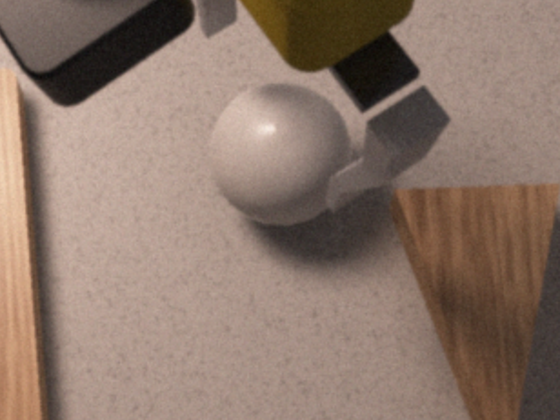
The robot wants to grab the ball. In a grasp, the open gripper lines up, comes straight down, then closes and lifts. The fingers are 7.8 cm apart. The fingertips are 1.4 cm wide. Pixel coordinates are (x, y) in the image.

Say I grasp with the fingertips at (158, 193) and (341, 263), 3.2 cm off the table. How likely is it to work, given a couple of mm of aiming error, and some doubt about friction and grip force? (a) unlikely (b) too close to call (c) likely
a
